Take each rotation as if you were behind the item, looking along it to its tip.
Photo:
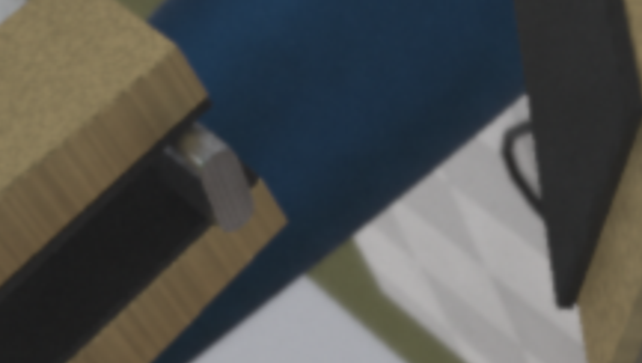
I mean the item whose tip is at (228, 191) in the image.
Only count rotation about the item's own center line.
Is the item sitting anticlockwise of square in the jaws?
Yes
